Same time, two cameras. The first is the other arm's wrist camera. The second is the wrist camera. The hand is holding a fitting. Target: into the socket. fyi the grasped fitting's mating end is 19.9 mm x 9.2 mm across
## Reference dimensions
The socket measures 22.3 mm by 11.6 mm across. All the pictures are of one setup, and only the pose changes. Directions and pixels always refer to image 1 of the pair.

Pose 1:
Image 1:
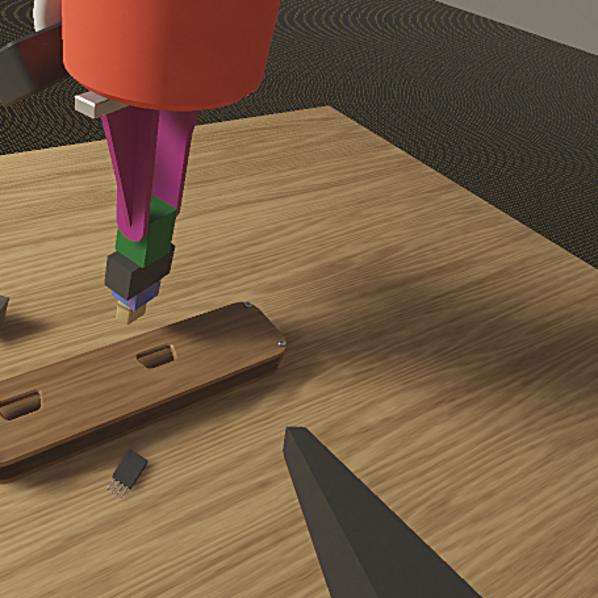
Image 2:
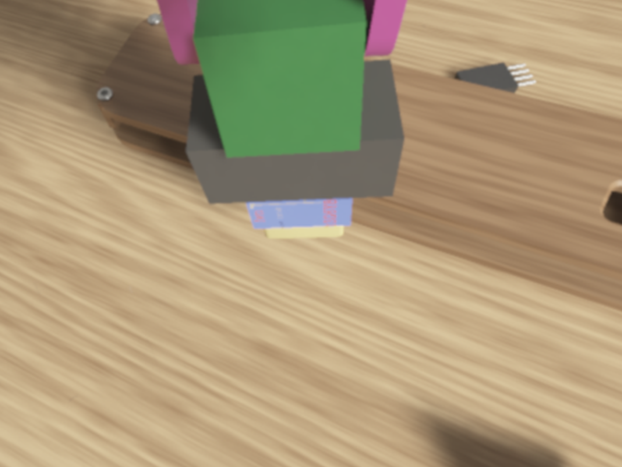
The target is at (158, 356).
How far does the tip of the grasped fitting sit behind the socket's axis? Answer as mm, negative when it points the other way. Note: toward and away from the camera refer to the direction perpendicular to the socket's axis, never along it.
+29
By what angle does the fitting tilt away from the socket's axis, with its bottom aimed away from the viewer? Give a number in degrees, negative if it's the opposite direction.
-2
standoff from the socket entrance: 2 mm

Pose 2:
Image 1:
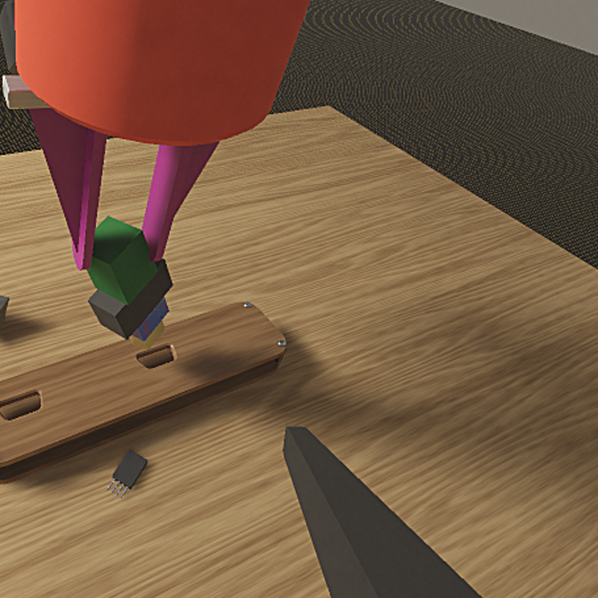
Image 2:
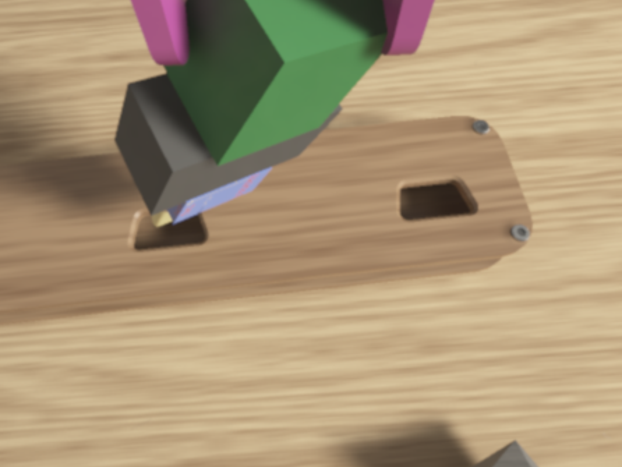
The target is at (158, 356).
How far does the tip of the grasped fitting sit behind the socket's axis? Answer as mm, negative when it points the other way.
-4
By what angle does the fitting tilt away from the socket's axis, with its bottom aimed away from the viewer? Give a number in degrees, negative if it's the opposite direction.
+11
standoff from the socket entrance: 21 mm

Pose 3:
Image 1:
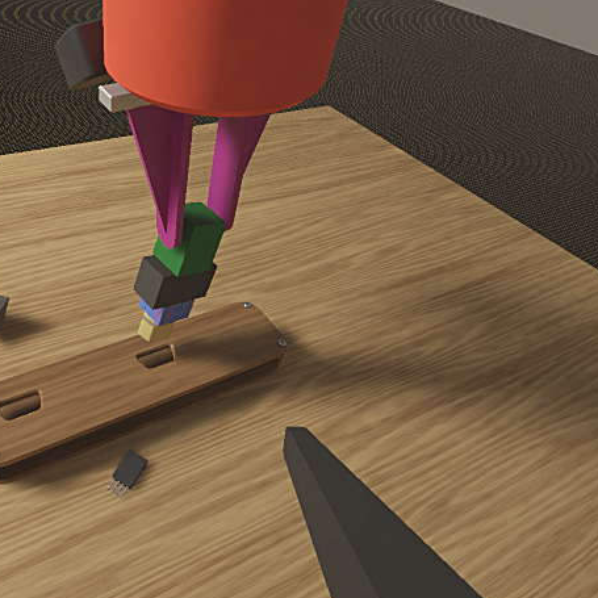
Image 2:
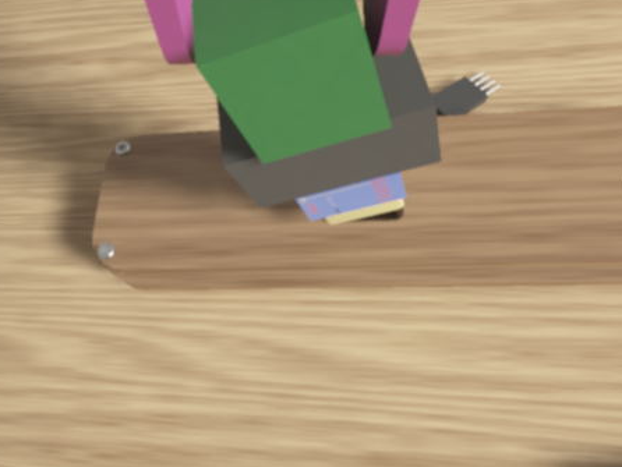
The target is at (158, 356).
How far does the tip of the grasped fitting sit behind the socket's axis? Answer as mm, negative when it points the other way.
+5
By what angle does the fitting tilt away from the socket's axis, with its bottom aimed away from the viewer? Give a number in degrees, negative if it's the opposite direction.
-9
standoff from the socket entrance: 12 mm

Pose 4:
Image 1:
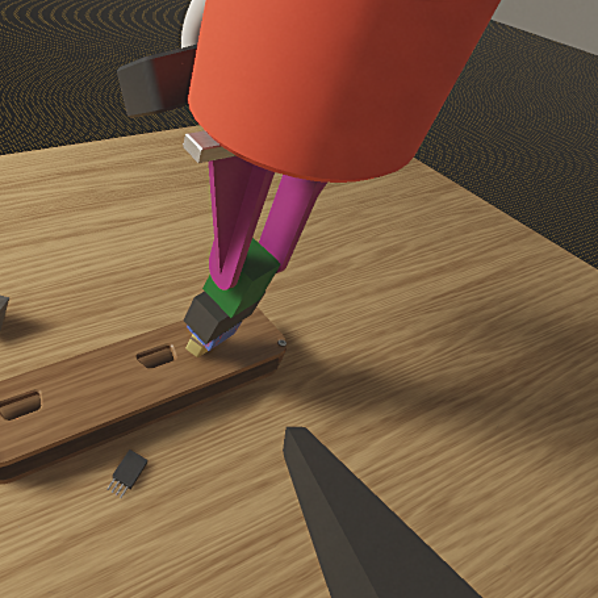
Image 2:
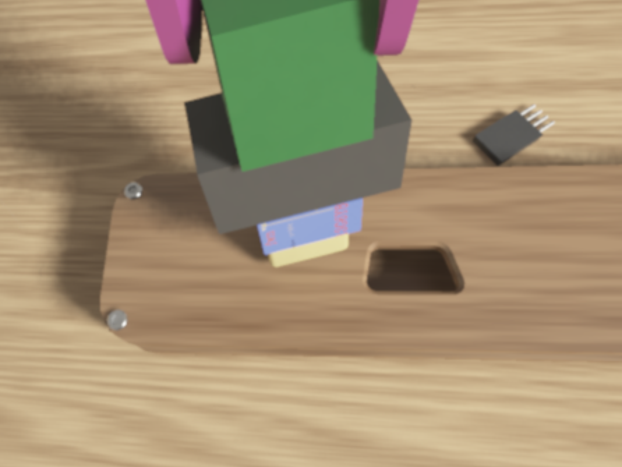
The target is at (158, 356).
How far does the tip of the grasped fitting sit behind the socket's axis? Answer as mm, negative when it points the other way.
+12
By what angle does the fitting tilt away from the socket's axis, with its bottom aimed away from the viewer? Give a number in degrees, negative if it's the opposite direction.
+6
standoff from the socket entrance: 3 mm
